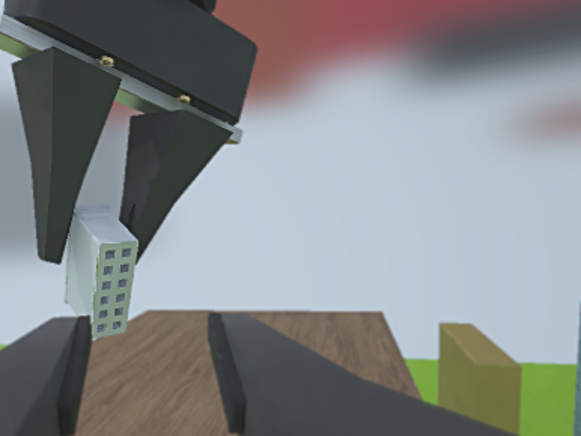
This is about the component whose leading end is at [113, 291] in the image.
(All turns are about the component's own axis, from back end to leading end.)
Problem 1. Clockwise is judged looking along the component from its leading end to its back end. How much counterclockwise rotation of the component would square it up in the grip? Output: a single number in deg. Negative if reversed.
-20
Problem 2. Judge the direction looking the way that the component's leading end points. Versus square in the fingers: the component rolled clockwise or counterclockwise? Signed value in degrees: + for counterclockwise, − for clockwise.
-20
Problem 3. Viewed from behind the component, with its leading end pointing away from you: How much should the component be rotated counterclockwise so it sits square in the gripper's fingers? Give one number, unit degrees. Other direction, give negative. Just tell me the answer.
20
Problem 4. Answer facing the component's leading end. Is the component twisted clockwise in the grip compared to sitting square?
no
